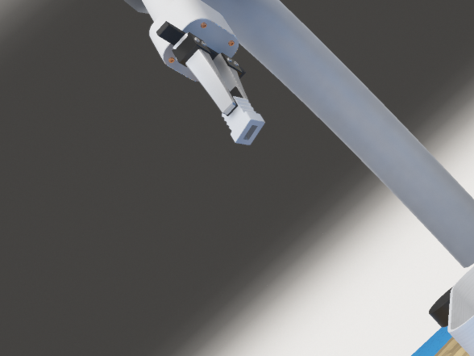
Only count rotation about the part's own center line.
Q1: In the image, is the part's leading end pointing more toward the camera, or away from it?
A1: Toward
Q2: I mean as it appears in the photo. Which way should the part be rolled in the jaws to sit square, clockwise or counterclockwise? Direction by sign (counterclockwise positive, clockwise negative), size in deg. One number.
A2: -15
